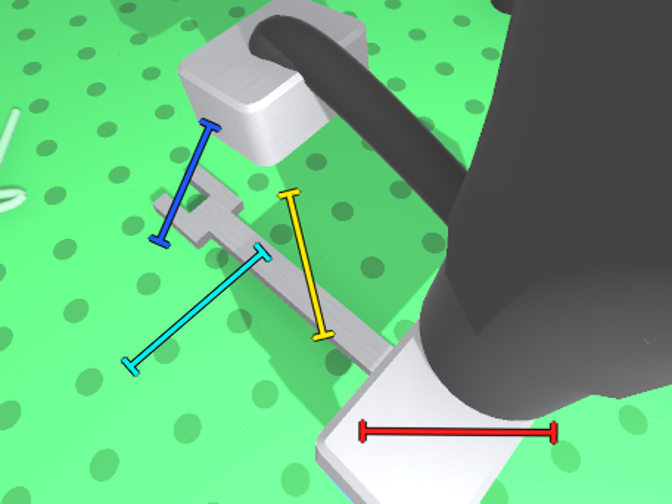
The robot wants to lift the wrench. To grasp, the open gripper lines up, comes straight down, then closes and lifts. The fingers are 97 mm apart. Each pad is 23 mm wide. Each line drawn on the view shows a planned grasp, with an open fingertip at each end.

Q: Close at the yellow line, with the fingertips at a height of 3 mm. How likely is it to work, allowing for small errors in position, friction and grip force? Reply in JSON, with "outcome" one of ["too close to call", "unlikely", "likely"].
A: {"outcome": "unlikely"}
